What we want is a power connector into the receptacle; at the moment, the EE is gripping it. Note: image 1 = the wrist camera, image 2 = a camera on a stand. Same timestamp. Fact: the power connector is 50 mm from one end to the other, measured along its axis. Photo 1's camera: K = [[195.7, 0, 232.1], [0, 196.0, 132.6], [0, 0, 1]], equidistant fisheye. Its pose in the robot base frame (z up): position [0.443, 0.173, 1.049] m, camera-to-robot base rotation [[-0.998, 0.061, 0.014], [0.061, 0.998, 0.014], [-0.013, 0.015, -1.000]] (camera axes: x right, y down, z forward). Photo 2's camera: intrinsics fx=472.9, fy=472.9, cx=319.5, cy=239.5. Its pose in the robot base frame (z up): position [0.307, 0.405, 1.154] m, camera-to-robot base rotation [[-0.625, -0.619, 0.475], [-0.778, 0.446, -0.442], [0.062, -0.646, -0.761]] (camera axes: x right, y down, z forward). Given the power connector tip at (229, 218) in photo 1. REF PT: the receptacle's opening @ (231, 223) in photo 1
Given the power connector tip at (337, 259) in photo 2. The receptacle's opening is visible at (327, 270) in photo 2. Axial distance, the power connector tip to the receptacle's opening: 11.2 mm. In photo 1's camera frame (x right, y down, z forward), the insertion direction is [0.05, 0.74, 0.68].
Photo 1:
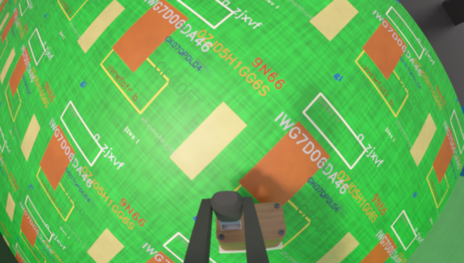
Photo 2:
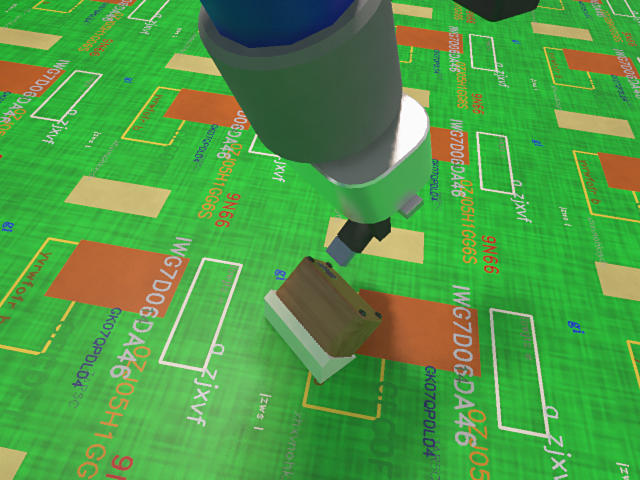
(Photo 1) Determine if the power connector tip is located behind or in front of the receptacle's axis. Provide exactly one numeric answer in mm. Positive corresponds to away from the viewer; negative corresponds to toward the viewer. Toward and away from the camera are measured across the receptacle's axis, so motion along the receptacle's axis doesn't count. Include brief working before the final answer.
Photo 1: tip at (229, 218), receptacle at (231, 223)
Photo 2: tip at (337, 259), receptacle at (327, 270)
Let g be the gap along the axis, d the offset away from photo 1's camera, and s the offset to the right in photo 1
s ≈ -0.2 mm
In photo 1 it looks 4.8 mm out along the axis: 0.36 g + 0.93 d = 4.8
In photo 2 it looks 11.1 mm out along the axis: 0.98 g + 0.2 d - 0.07 s = 11.1
Solving: g = 11.1 mm, d = 0.8 mm
So: 0.8
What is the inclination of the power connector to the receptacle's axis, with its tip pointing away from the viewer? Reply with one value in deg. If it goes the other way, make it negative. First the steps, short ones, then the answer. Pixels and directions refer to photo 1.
If it were straight, the power connector would be seen about 23° from end-on
It's seen about 16° from end-on
Its rear end leans 23 - 16 = 7° toward the viewer, so its tip points away from the viewer
So: 7
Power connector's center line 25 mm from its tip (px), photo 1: (228, 209)
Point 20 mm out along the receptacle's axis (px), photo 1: (229, 214)
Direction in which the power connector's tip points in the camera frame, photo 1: [0.04, 0.65, 0.76]
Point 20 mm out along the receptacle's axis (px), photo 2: (344, 249)
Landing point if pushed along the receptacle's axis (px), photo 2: (327, 270)
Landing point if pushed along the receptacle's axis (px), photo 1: (230, 222)
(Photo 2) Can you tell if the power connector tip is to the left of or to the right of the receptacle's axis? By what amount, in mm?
0.0 mm
